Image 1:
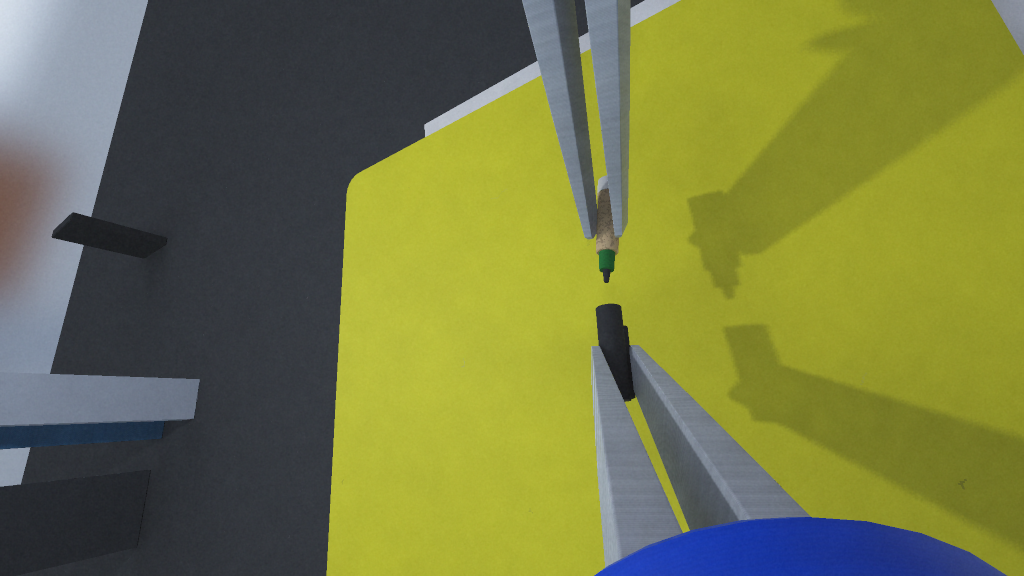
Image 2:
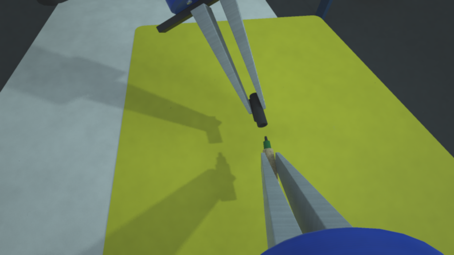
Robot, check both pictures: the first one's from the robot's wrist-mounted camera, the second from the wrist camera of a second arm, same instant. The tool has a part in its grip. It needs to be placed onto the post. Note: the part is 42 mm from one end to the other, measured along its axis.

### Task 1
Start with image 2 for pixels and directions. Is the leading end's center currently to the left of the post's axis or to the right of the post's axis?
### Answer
Left
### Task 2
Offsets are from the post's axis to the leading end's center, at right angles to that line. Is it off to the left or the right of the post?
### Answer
left
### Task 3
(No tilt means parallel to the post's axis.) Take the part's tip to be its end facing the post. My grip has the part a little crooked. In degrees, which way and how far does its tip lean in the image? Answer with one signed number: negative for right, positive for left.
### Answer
-6°
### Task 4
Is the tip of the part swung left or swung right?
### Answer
It's swung right.
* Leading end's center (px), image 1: [608, 307]
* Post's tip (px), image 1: [606, 282]
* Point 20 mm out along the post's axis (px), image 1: [605, 322]
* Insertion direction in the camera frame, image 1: [0.10, -0.94, 0.33]
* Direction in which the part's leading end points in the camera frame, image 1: [-0.01, -0.93, 0.36]
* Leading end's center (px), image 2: [262, 125]
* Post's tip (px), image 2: [265, 136]
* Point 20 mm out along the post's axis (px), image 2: [263, 120]
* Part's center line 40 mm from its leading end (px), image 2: [254, 97]
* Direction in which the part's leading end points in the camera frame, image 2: [0.16, 0.88, -0.46]
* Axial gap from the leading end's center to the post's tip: 13 mm
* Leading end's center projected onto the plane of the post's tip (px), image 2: [264, 136]
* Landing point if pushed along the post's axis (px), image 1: [608, 281]
